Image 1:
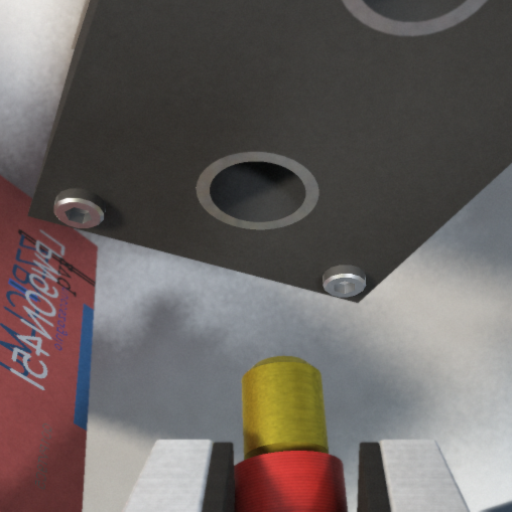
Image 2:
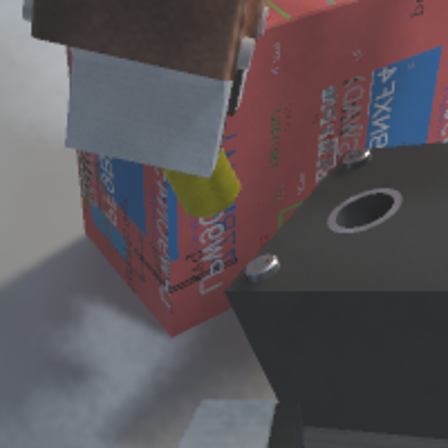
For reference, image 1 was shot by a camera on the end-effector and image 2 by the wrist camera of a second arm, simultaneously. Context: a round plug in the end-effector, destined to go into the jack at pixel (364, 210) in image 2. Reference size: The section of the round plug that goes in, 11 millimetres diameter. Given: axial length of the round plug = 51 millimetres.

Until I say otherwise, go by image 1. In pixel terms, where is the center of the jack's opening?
x=257, y=193
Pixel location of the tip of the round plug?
x=280, y=367
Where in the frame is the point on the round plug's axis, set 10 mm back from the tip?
x=285, y=438
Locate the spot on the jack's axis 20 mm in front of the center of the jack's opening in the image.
x=251, y=340
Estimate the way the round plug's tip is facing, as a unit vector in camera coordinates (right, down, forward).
[-0.07, -0.81, 0.58]
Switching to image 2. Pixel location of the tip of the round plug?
x=217, y=204
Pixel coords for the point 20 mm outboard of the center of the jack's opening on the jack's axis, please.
x=327, y=117
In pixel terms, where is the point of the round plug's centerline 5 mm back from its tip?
x=205, y=183
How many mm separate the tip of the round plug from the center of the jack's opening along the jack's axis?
11.2 mm
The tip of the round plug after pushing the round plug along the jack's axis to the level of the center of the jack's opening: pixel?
x=240, y=254
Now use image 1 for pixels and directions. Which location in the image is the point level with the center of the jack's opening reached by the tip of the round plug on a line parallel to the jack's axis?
x=281, y=298
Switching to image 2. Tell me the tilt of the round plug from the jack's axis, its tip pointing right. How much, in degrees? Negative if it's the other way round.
+3
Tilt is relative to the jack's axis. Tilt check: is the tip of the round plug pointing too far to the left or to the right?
right
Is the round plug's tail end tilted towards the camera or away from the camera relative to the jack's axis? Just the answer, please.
towards
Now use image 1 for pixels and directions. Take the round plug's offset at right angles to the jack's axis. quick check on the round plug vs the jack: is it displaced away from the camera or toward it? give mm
away from the camera, 24.5 mm
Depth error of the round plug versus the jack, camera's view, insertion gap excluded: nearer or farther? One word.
farther
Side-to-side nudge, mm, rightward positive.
-3.6 mm
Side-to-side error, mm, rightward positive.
3.6 mm
